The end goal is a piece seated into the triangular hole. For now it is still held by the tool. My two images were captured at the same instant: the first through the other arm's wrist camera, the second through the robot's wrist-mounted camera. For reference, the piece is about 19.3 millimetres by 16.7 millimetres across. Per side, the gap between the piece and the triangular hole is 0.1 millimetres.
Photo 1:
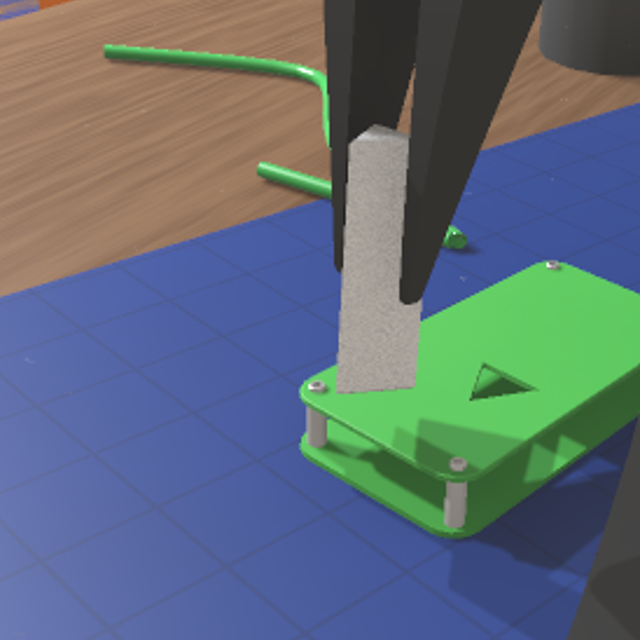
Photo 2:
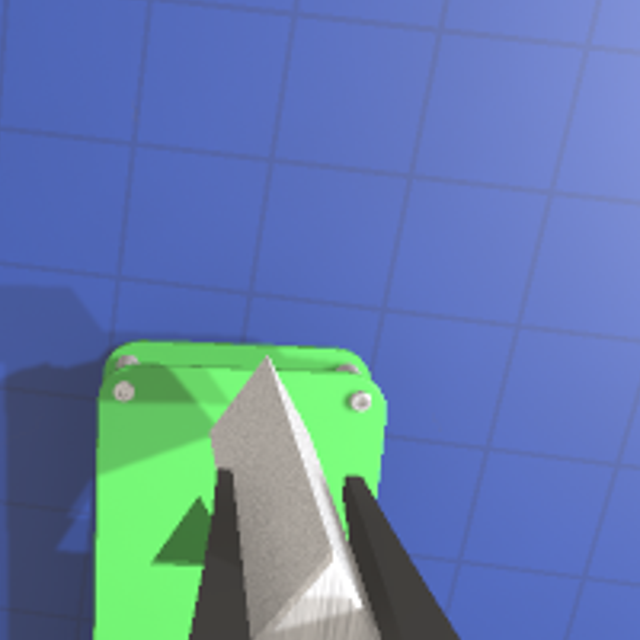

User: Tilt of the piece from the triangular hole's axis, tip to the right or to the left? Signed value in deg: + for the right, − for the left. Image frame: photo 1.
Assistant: -2

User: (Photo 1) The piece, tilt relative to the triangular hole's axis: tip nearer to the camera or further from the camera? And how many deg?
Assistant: nearer, 7°

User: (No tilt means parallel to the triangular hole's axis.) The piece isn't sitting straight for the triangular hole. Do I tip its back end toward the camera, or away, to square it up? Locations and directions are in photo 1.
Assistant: Toward

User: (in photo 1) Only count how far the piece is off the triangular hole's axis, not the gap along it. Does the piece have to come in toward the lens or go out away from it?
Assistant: out
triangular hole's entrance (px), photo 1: (497, 383)
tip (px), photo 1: (369, 382)
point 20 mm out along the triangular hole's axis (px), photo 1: (502, 317)
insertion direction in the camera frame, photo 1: [-0.09, 0.90, 0.43]
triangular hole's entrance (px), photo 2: (196, 543)
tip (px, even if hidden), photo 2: (261, 405)
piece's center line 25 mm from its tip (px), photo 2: (281, 475)
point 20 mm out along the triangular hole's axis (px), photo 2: (198, 593)
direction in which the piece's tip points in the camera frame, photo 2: [0.01, -0.42, 0.91]
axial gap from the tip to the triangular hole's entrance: 12.3 mm
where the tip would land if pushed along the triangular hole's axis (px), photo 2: (256, 384)
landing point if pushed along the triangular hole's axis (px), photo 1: (368, 425)

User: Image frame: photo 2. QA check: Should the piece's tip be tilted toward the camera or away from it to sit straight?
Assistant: The tip should be tilted 7° away from the camera.

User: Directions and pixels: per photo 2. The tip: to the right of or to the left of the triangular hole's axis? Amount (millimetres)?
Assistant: right, 16.0 mm
